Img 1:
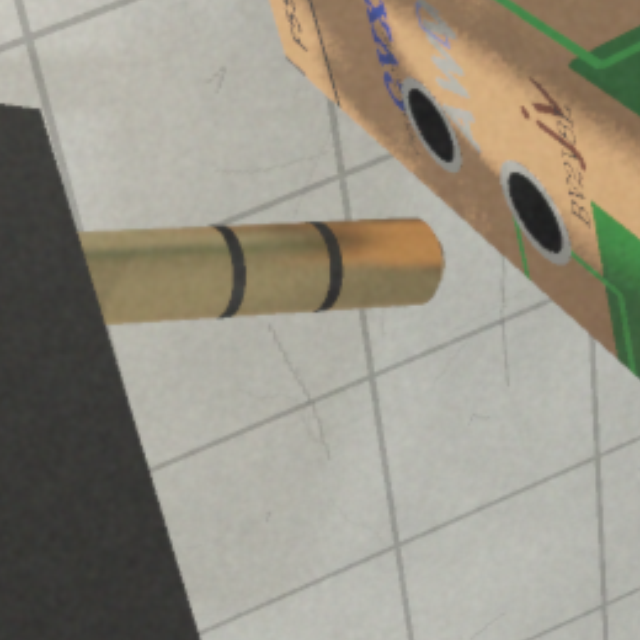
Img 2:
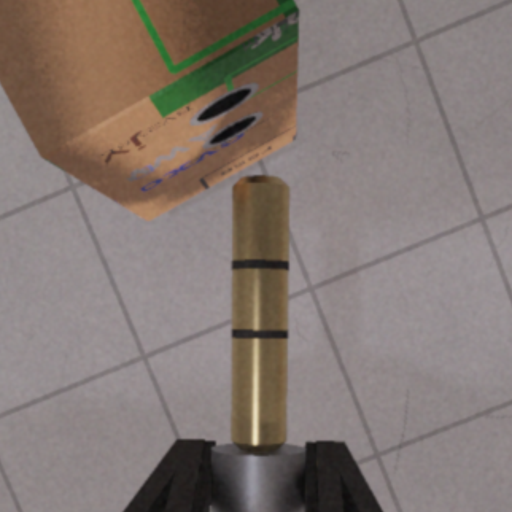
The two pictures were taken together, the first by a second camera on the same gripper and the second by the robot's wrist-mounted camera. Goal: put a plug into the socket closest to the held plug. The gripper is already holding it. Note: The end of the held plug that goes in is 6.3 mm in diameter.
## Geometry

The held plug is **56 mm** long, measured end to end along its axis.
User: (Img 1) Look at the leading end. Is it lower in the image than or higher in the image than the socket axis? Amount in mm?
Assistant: 0.5 mm higher
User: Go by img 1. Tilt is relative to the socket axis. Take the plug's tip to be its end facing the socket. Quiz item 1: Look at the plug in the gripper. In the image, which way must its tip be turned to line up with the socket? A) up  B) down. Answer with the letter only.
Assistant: A
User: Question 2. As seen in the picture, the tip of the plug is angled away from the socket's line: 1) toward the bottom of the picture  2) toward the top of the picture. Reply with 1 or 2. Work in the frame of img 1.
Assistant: 1
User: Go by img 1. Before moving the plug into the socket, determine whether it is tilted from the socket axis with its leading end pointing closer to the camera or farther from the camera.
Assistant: farther
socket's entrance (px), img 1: (535, 212)
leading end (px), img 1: (426, 260)
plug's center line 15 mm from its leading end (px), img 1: (242, 270)
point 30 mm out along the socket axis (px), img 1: (170, 401)
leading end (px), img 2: (261, 178)
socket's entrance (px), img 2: (224, 104)
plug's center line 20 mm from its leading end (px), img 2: (259, 360)
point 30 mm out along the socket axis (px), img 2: (353, 349)
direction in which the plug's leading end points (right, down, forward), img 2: [0.01, -0.99, -0.11]
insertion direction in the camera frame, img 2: [-0.47, -0.88, -0.09]
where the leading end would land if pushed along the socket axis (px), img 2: (223, 106)
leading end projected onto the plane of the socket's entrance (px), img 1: (530, 207)
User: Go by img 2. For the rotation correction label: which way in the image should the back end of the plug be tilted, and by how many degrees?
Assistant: Right, 29°
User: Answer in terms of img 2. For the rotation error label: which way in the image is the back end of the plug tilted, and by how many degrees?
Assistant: Left, 29°
